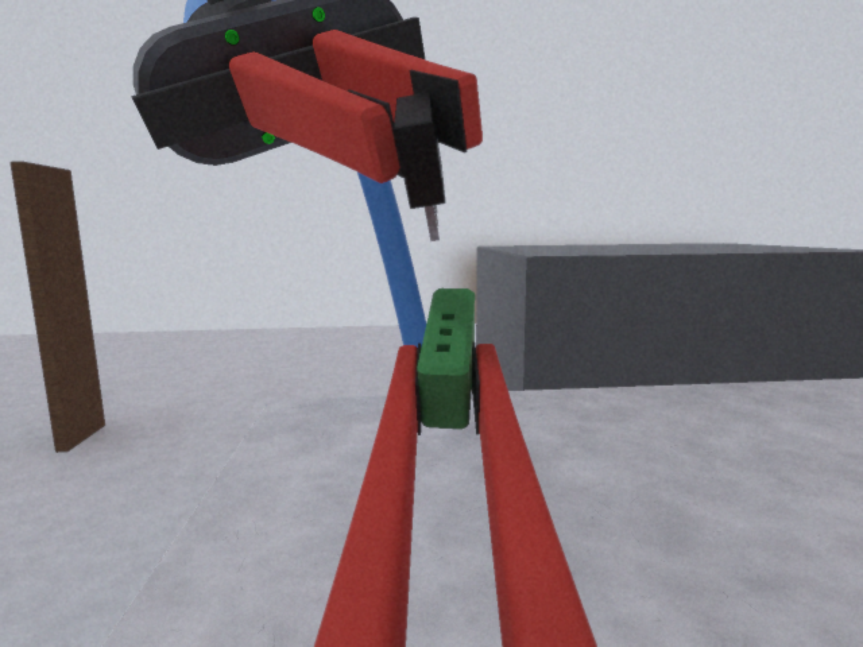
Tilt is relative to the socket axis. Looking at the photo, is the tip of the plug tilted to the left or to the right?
To the right.

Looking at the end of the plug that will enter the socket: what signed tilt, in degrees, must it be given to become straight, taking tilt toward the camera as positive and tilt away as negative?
4°

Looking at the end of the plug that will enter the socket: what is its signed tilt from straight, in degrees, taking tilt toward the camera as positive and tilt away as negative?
-4°

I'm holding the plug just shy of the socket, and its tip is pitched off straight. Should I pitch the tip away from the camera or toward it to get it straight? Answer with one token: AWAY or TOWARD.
TOWARD

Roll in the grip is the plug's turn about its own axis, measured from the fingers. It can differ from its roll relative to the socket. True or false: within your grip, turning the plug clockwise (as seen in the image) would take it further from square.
True

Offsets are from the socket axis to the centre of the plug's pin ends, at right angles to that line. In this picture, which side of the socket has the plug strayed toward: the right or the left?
It has strayed toward the left.

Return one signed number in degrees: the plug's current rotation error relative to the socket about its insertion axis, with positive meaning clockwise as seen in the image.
-7

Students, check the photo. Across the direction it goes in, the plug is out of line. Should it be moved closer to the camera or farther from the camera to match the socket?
Closer

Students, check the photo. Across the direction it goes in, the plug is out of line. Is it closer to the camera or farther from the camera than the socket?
Farther
